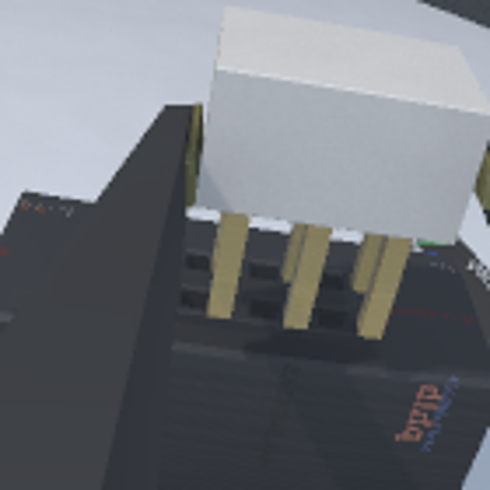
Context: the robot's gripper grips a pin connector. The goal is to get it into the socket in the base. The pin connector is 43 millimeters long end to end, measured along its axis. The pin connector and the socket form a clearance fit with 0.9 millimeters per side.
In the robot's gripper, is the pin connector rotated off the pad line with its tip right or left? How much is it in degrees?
9 degrees left
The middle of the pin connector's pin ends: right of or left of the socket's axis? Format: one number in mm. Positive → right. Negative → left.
+5.0
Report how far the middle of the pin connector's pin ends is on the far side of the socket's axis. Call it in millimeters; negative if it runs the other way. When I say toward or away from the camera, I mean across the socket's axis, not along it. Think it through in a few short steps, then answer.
Tip at [294, 298], socket at [266, 287]
Gap along the axis ≈ 7.9 mm
Pushed straight in, it lands at [284, 336]
Its miss has a component of 43.3 px closer to the camera
Scale that way ≈ 3.26 px/mm
Offset = 43.3 / 3.26 = 13.3 mm
Answer: -13.3
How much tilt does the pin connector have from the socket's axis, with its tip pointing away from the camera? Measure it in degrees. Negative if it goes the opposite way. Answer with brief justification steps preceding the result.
Tip at [294, 298]
30 mm back along its center line: [333, 135]
If it were straight, that would be at [332, 131]
The difference has a component of 3.5 px closer to the camera
At about 2.62 px/mm, that's 3.5 / 2.62 = 1.3 mm
Its upper end leans asin(1.3 / 30) = 2° that way, so its tip points farther from the camera
Answer: +2
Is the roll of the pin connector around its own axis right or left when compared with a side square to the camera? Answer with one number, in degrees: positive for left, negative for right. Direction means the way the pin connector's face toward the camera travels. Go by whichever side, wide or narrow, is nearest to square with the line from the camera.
-10
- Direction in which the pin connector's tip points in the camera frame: [-0.17, 0.88, 0.45]
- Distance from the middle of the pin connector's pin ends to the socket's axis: 14.2 mm
